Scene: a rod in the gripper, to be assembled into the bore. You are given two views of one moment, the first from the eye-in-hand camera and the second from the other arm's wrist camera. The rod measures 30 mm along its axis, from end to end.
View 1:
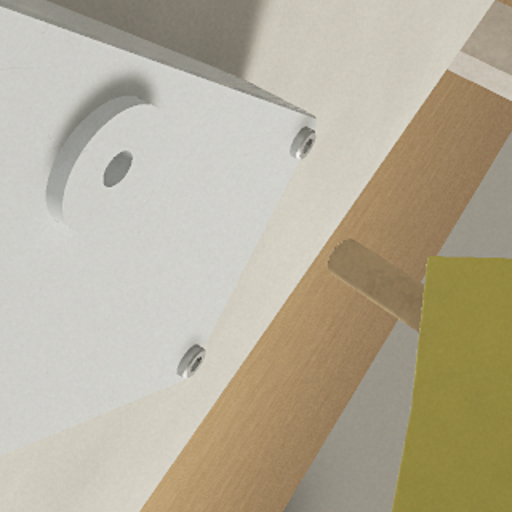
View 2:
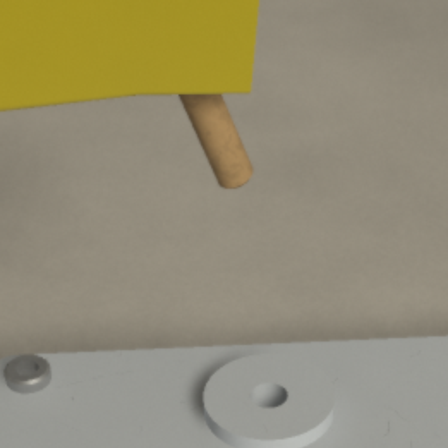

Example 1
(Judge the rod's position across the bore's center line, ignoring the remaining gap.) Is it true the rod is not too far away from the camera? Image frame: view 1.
Yes
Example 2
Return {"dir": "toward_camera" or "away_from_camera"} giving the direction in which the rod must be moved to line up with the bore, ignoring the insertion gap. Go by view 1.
{"dir": "away_from_camera"}
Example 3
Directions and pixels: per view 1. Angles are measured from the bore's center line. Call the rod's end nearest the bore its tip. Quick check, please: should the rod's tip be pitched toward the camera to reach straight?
Yes
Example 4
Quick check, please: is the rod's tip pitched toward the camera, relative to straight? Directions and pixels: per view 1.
No
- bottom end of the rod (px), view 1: [339, 254]
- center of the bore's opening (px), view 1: [117, 168]
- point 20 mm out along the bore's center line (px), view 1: [261, 247]
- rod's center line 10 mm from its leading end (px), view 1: [408, 299]
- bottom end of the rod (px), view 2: [237, 179]
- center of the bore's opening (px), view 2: [268, 395]
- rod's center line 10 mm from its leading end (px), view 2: [205, 108]
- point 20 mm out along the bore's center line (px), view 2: [269, 266]
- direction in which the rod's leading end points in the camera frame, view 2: [0.40, 0.61, 0.68]
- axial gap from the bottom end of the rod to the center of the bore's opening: 29 mm
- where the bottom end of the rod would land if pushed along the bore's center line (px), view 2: [240, 375]
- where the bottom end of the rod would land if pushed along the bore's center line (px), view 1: [117, 134]
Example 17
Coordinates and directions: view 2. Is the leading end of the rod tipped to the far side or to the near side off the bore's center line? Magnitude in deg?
1° to the far side
